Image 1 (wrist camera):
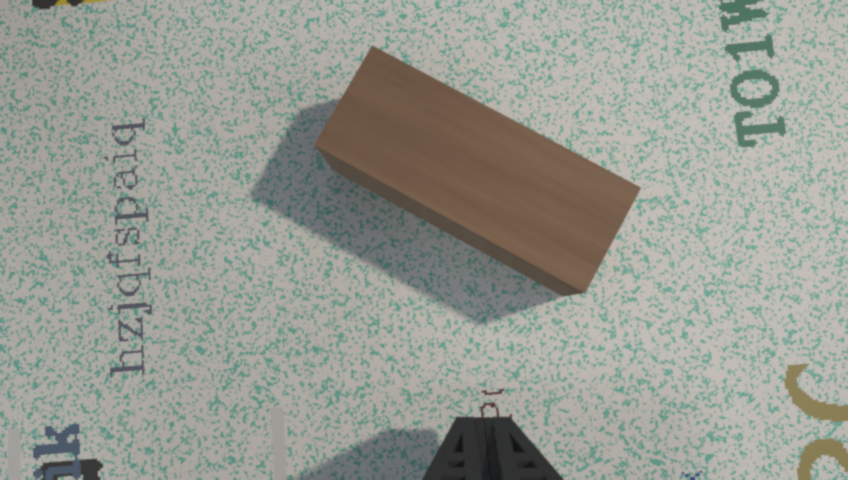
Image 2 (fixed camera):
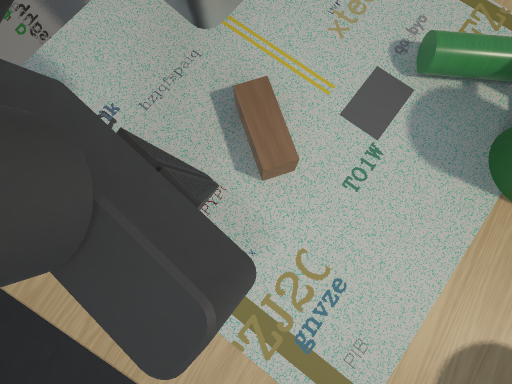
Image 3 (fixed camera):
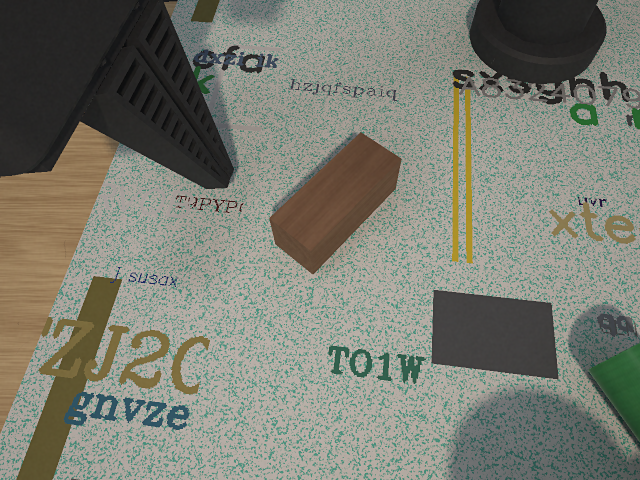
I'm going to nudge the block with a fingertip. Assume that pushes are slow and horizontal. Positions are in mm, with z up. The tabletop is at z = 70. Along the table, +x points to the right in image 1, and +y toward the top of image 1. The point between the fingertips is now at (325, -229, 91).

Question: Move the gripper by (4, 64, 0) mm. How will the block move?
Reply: It slides, and turns counterclockwise by about 25° (seen from above).

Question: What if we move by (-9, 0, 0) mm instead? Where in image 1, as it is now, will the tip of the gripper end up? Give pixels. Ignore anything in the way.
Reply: (445, 442)

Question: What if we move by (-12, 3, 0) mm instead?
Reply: (435, 430)
